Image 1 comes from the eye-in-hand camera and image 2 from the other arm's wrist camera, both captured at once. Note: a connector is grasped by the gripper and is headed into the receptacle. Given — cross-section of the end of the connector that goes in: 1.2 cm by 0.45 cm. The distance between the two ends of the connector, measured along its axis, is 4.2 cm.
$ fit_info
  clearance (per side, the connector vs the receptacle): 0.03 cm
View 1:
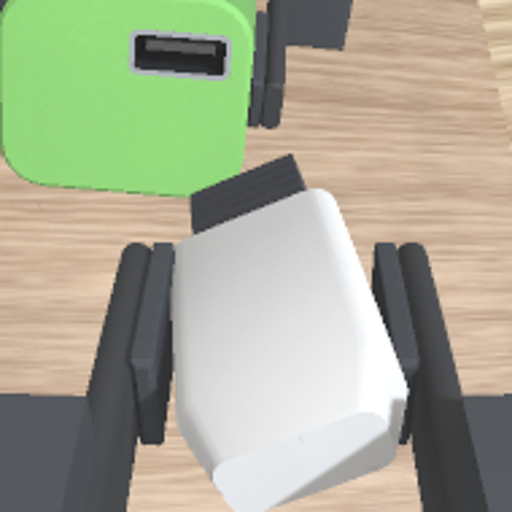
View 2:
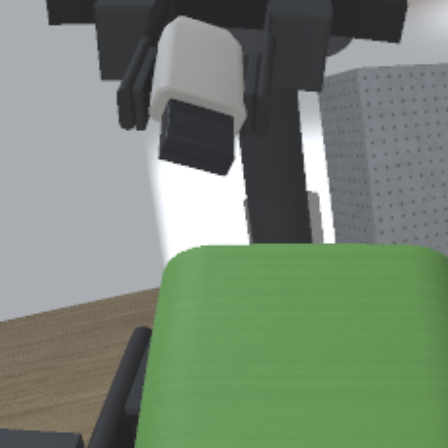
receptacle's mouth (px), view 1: x=179, y=55
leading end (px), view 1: x=247, y=189
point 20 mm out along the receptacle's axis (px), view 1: x=164, y=107
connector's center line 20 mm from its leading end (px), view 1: x=268, y=291
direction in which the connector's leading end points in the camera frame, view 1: [-0.11, -0.49, 0.86]
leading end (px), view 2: x=196, y=159
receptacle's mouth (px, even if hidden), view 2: x=245, y=285
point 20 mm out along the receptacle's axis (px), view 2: x=254, y=176
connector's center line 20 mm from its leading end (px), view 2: x=198, y=90
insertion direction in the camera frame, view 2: [0.00, 0.81, -0.59]
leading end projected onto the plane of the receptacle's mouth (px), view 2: x=170, y=307
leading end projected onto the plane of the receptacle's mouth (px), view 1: x=252, y=94
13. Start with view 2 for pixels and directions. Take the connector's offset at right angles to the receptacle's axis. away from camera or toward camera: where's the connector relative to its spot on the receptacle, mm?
away from camera, 6.8 mm
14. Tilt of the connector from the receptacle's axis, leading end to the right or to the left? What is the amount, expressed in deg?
right, 6°
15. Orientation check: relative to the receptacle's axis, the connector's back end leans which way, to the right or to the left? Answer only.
left
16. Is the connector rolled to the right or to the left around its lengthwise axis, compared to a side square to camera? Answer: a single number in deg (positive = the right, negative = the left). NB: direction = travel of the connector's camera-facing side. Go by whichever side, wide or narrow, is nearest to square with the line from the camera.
+19
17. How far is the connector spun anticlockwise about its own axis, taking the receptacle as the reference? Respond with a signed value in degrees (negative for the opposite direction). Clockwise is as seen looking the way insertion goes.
+27
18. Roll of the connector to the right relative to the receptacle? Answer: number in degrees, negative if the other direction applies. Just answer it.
+27
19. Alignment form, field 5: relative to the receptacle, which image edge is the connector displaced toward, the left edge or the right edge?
Left edge
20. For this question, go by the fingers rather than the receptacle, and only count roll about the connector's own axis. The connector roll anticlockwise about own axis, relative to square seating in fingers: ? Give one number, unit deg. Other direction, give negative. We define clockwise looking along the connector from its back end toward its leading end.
+21
